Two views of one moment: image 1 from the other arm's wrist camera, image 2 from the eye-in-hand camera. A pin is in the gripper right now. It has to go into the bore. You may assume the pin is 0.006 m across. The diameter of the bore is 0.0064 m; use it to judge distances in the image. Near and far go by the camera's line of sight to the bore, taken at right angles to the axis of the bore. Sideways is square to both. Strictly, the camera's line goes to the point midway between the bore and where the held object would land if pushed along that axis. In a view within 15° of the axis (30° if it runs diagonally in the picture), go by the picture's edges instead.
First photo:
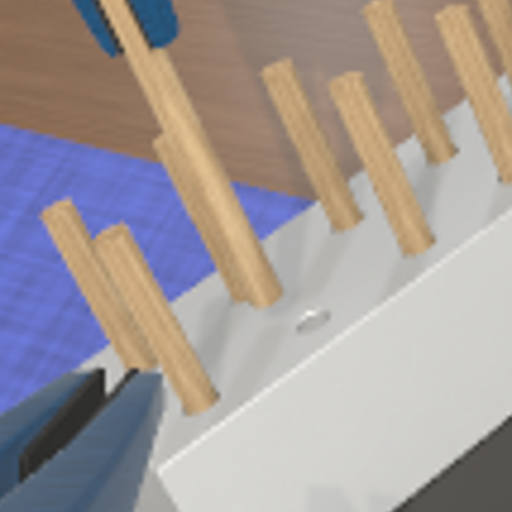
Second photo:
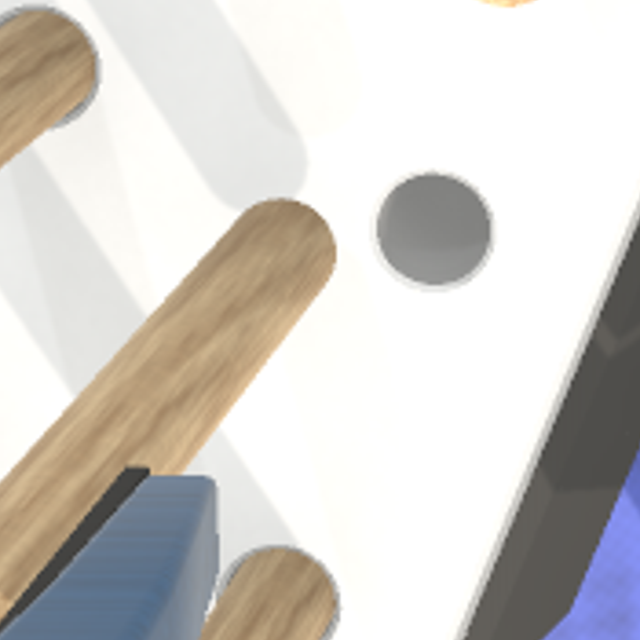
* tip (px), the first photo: (267, 298)
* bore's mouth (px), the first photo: (312, 320)
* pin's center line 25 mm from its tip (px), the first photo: (205, 174)
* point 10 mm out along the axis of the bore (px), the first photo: (288, 272)
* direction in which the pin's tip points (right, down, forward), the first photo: [0.35, 0.85, 0.41]
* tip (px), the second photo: (282, 251)
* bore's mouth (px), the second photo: (432, 231)
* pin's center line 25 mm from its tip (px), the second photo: (180, 373)
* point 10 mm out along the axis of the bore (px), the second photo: (402, 274)
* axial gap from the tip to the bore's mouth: 4.9 mm
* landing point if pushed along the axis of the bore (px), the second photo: (299, 230)
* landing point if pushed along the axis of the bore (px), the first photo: (279, 321)
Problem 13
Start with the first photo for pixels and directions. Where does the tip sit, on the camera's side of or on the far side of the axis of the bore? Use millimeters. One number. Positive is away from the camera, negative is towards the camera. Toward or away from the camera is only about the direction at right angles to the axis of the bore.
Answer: 5.5
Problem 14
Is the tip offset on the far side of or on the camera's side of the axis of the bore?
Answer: far side
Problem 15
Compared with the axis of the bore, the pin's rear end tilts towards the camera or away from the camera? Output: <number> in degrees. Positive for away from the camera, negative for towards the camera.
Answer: 0
